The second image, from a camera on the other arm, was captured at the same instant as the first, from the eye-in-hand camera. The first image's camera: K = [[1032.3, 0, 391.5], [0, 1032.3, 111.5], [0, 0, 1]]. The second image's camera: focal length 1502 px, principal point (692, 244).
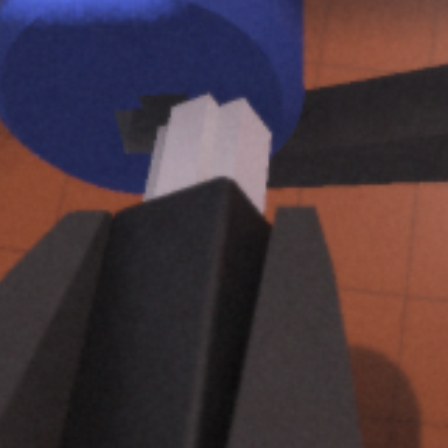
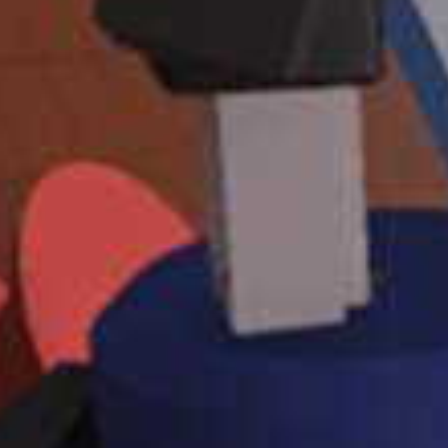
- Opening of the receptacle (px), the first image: (171, 129)
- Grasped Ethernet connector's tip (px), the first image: (215, 129)
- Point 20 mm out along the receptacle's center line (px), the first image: (154, 262)
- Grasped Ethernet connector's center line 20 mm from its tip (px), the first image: (194, 262)
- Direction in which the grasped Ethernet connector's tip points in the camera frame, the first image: [-0.02, -0.69, 0.72]
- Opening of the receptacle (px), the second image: (294, 283)
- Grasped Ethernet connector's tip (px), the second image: (276, 304)
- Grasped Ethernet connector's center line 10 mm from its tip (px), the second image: (266, 152)
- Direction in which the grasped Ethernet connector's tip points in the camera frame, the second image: [-0.01, 0.97, 0.26]
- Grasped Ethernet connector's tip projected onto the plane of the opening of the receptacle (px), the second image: (276, 310)
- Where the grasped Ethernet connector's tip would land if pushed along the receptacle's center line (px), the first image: (215, 126)
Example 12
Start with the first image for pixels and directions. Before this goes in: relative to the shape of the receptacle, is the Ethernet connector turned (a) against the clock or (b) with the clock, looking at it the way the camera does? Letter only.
a
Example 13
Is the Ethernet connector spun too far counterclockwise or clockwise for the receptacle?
Counterclockwise
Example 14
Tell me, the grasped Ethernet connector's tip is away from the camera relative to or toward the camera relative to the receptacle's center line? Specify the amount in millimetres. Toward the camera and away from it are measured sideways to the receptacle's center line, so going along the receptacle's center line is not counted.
1.2 mm toward
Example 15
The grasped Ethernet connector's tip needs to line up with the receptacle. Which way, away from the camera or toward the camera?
Away
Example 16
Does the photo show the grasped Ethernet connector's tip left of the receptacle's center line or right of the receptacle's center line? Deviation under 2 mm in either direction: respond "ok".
Right
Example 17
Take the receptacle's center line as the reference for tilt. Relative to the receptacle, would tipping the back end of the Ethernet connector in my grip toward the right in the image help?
Yes
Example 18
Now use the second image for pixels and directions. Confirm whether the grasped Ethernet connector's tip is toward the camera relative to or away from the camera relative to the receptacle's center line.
Toward
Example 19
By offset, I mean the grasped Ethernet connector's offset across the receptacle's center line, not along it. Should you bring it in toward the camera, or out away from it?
Out away from it
